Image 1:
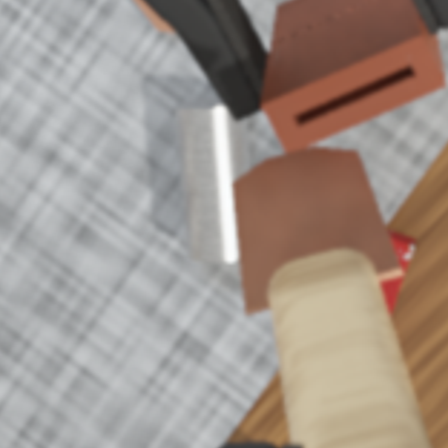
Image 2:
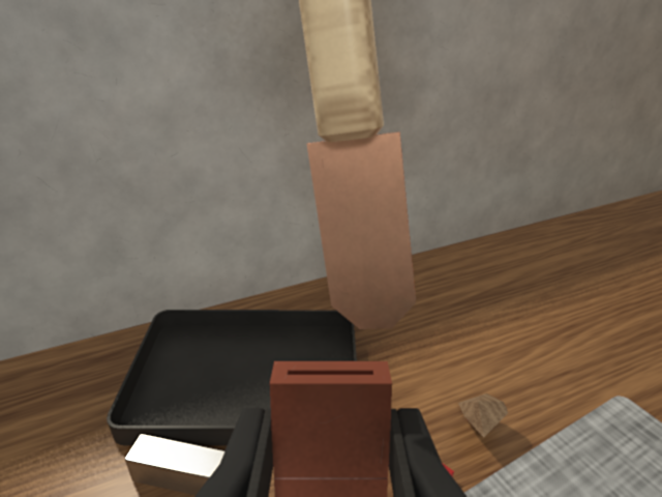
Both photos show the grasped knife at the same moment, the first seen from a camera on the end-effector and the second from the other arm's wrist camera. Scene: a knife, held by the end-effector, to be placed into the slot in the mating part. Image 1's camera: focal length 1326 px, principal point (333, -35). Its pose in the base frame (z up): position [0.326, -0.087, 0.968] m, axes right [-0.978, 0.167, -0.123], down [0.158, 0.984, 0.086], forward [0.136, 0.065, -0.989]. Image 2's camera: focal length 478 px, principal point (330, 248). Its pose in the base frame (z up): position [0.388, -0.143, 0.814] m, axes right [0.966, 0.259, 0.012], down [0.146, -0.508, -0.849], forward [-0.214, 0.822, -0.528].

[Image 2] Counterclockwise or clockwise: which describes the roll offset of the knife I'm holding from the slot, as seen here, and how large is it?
Clockwise, 13°.
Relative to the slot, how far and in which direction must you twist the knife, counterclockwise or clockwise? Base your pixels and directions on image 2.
Twist it 13° counterclockwise.
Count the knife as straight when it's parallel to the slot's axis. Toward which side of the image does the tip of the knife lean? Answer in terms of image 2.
Right
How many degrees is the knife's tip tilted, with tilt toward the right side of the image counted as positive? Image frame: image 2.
8°
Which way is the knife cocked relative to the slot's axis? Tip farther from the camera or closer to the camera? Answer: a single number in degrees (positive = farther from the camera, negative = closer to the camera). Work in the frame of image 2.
0
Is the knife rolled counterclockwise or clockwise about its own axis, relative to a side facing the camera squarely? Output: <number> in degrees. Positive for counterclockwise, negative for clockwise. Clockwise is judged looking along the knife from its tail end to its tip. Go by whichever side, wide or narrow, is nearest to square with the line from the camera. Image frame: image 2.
-11
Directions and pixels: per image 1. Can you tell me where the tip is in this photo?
(291, 152)
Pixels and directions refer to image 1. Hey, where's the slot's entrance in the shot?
(353, 96)
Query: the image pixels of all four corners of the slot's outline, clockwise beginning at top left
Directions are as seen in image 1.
(292, 116), (410, 65), (415, 75), (298, 126)
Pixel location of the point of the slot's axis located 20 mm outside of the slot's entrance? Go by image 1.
(354, 138)
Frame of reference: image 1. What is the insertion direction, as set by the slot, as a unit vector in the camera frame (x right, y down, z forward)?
[0.01, -0.30, 0.95]
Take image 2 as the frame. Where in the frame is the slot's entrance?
(330, 372)
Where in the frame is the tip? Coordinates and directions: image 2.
(375, 328)
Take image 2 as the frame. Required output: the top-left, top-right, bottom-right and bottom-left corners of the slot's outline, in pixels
(288, 370), (373, 370), (374, 374), (287, 374)
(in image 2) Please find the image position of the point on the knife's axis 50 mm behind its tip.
(354, 158)
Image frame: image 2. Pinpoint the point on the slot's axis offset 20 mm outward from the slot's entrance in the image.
(330, 312)
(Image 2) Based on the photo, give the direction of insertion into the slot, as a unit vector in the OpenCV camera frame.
[0.00, 0.95, 0.31]
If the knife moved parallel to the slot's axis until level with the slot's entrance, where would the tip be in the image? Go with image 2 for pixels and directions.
(374, 372)
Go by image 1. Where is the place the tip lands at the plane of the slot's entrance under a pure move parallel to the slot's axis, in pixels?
(294, 121)
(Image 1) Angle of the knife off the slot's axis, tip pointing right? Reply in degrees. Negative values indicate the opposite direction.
-7
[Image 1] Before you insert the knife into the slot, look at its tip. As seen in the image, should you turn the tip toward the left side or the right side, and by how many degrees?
The right side, 7 degrees
